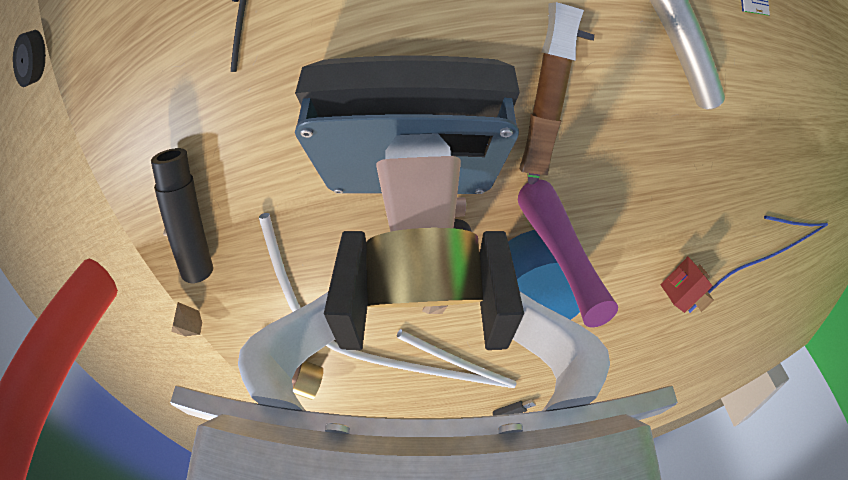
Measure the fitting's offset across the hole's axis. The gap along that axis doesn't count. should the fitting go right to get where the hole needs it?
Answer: yes

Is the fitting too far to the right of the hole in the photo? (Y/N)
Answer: N

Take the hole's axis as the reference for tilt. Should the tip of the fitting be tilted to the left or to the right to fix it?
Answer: The tip should be tilted to the right.

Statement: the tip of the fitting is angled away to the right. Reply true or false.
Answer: false

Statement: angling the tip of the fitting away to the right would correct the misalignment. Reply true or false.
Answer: true

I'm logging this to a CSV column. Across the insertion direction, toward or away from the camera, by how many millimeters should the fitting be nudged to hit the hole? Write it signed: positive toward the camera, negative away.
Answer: -5.0

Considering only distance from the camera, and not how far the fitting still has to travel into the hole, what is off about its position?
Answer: It is too close to the camera
